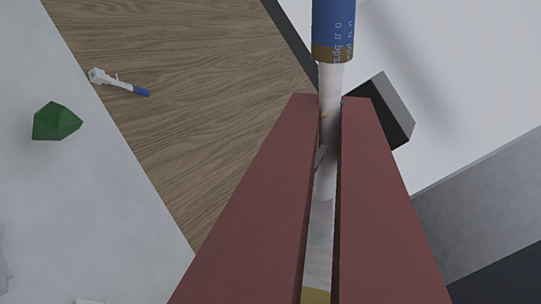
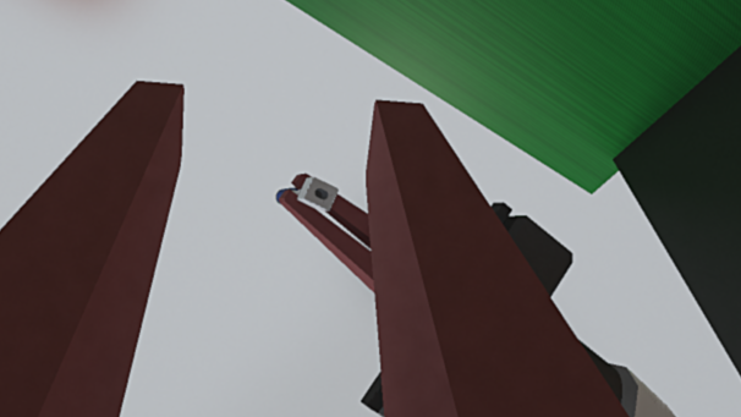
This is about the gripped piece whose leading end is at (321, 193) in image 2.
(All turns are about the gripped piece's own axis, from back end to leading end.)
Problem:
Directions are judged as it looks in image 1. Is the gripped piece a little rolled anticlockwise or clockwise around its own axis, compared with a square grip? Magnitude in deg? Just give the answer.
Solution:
clockwise, 12°
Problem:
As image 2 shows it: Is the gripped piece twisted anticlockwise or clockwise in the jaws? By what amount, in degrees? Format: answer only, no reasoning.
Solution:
anticlockwise, 12°
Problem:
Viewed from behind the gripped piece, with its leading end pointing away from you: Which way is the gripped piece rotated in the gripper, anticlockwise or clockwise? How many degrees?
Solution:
clockwise, 12°
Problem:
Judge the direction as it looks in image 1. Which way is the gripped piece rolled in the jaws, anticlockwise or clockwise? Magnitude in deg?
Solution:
clockwise, 12°
